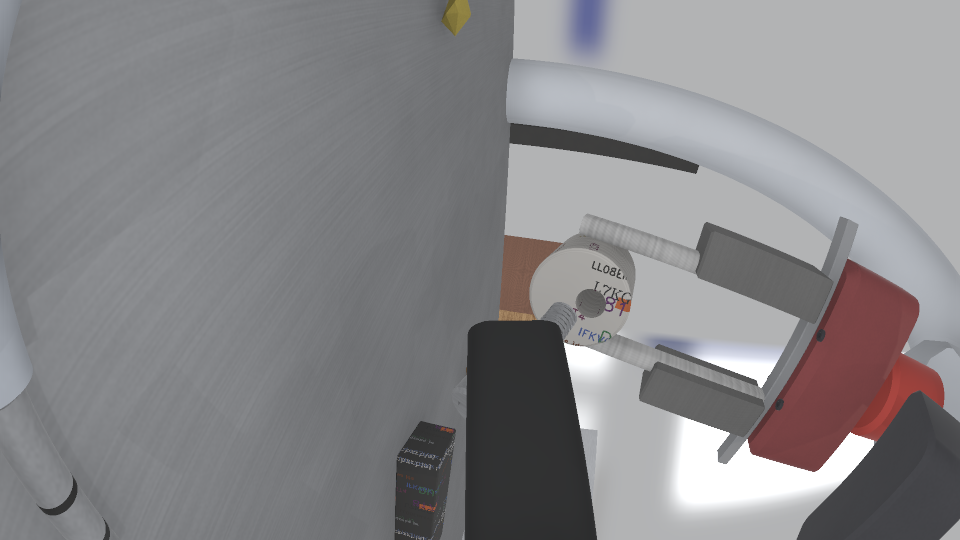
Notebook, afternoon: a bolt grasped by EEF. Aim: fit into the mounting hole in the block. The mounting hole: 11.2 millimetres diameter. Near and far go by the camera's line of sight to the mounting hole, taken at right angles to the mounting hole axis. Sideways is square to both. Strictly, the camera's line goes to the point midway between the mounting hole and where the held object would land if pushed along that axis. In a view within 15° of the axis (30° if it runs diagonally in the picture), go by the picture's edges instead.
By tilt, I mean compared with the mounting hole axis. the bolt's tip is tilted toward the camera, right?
yes

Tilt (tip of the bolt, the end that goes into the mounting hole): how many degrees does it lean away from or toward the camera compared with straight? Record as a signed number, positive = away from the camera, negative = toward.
-20°

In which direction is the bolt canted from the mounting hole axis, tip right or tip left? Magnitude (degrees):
Right, 5°

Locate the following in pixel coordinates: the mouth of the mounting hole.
(590, 303)

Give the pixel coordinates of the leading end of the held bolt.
(564, 313)

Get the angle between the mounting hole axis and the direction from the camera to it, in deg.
24°

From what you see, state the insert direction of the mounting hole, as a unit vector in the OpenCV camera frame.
[0.47, -0.26, 0.84]

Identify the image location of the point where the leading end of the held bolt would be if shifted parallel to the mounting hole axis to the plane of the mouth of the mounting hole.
(574, 296)
